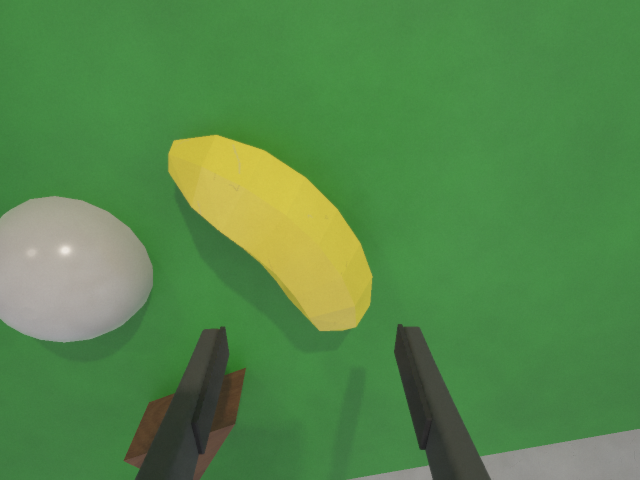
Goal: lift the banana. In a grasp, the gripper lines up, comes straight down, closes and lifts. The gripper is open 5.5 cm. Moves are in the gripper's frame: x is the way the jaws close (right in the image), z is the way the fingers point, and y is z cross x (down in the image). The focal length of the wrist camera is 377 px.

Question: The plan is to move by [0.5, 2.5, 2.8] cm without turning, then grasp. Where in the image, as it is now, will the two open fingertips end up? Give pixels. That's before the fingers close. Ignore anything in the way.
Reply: [259, 336] and [388, 335]

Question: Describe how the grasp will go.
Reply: It slips out as the fingers close.

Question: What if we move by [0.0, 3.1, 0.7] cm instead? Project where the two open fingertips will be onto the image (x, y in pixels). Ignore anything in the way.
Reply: [240, 388] and [383, 385]

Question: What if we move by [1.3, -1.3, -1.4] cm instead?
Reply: [260, 341] and [456, 339]
